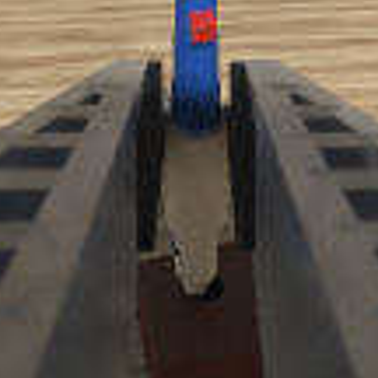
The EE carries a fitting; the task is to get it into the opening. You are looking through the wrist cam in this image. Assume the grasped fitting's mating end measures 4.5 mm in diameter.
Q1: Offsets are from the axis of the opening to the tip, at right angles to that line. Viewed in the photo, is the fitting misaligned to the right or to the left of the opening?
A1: Left
